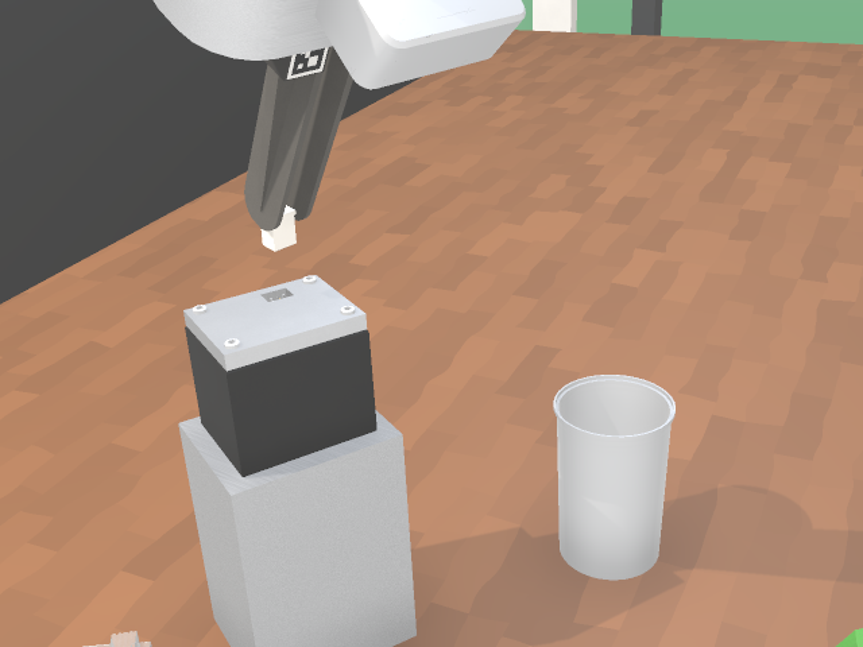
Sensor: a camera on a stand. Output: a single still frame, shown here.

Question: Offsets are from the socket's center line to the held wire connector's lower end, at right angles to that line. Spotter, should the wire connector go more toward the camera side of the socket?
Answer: No
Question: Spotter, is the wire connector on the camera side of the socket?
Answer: Yes
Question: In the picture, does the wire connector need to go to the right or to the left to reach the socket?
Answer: It needs to go to the left.
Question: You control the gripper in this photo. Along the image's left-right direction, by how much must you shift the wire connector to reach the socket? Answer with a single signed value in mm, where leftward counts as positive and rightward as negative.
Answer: +3.6 mm
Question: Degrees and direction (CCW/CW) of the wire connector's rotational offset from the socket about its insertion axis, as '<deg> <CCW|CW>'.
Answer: 12 CCW
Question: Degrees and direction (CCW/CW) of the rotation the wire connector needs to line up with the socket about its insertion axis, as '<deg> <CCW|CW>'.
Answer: 12 CW
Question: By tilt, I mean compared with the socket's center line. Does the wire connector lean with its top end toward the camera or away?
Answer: toward
